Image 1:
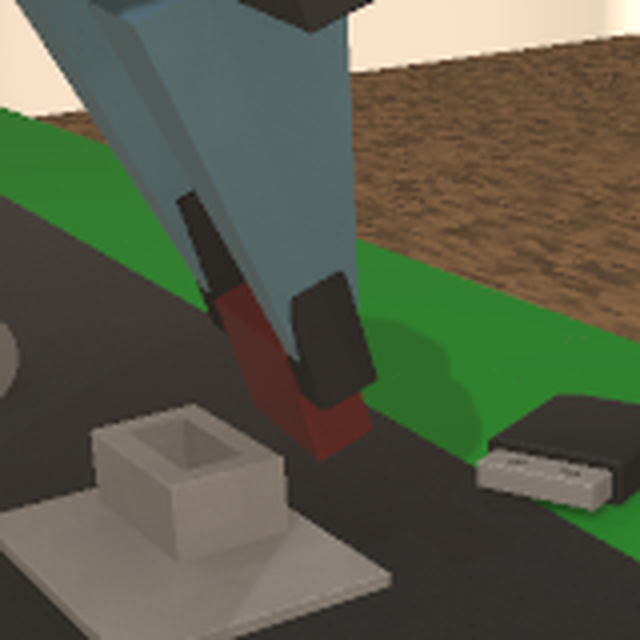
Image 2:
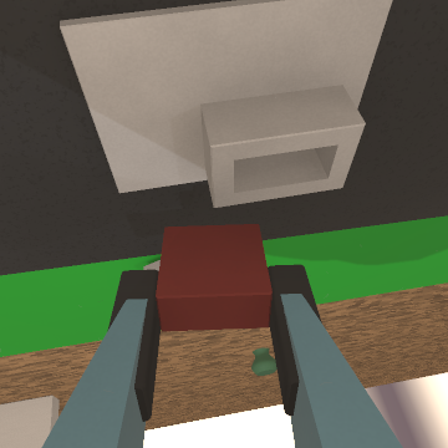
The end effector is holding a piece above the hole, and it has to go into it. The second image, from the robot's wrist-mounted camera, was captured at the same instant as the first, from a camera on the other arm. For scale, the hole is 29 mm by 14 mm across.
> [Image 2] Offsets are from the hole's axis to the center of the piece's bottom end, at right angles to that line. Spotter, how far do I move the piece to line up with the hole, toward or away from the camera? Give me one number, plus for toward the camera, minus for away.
+14.9 mm

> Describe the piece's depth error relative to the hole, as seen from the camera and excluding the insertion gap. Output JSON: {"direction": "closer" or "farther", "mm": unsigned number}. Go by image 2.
{"direction": "farther", "mm": 14.9}

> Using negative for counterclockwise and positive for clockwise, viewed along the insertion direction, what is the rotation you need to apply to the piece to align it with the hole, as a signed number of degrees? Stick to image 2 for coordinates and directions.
-2°

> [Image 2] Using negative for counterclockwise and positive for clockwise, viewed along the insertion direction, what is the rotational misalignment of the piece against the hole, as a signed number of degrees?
+2°

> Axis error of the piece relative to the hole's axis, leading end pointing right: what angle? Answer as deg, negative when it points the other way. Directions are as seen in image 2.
3

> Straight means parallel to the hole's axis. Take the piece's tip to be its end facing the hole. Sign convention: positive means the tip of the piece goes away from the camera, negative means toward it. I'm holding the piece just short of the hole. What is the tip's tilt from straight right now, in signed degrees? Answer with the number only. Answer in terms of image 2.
20

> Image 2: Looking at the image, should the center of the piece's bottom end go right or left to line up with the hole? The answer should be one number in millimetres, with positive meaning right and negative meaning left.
26.0

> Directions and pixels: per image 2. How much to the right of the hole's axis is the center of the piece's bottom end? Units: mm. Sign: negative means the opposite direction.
-26.0
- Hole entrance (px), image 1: (183, 442)
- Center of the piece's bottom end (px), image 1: (312, 418)
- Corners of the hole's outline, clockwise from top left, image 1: (126, 431), (183, 417), (243, 454), (184, 471)
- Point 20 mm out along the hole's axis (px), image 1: (175, 355)
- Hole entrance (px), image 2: (283, 169)
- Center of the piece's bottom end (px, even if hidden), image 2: (212, 241)
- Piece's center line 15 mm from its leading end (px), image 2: (213, 275)
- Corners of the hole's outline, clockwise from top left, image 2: (234, 160), (338, 144), (328, 178), (233, 193)
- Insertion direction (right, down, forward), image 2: [-0.17, -0.79, 0.59]
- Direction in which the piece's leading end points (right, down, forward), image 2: [-0.03, -0.57, 0.82]
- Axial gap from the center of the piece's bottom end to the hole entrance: 7.5 mm
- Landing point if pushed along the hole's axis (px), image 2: (208, 222)
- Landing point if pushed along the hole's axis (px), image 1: (314, 452)

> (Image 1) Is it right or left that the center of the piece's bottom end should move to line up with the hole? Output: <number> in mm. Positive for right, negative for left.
-27.7

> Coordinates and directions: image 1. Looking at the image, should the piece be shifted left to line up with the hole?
Yes

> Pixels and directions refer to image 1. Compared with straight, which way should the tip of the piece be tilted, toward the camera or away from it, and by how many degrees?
Toward the camera, 15°

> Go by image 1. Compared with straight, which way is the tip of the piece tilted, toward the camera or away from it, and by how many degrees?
Away from the camera, 15°
